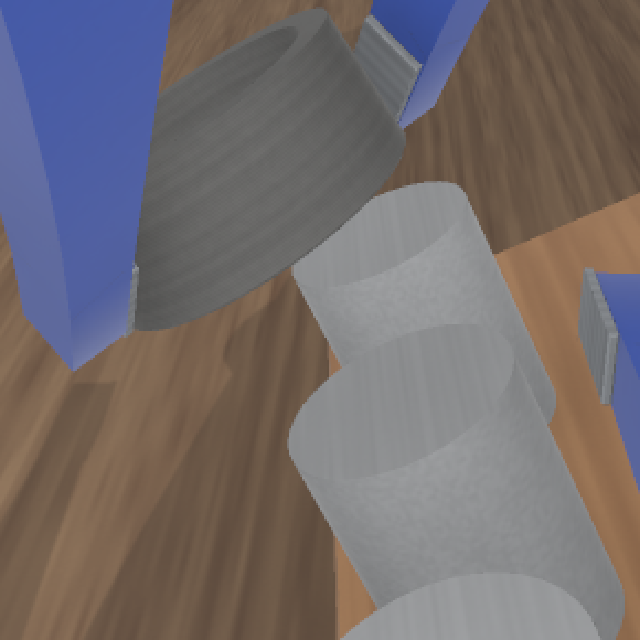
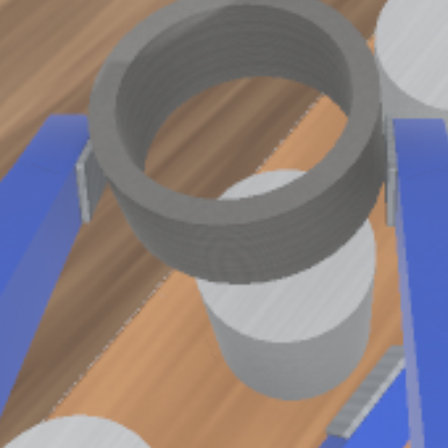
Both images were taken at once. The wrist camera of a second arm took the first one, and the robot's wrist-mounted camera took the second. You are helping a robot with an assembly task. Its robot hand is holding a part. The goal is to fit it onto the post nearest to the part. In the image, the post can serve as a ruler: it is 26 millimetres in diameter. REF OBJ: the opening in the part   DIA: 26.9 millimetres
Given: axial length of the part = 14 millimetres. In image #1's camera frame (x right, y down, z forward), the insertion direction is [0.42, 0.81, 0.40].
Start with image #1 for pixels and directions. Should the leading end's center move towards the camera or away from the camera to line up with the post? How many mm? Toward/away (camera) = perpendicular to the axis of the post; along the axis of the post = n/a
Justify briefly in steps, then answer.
Image #1: leading end at [264, 225], post at [398, 397]
Image #2: leading end at [251, 163], post at [284, 252]
Let g be the gap along the axis, d the offset away from image #1's camera, and s the offset to the right in image #1
s ≈ -3.9 mm
In image #1 it looks 21.1 mm out along the axis: 0.88 g + 0.48 d + 0.01 s = 21.1
In image #2 it looks 11.3 mm out along the axis: 0.36 g + 0.78 d - 0.52 s = 11.3
Solving: g = 23.4 mm, d = 1.1 mm
Answer: 1.1 mm towards
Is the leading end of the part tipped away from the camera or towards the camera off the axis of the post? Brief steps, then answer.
If it were straight, the part would be seen about 71° from end-on
It's seen about 75° from end-on
Its tail end leans 75 - 71 = 4° away from the camera, so its leading end points towards the camera
Answer: Towards
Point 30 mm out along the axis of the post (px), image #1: [272, 153]
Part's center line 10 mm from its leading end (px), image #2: [239, 117]
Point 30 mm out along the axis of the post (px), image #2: [272, 161]
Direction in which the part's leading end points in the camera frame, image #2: [0.07, 0.56, 0.83]
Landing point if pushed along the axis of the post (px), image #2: [263, 234]
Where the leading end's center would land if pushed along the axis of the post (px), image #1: [363, 409]
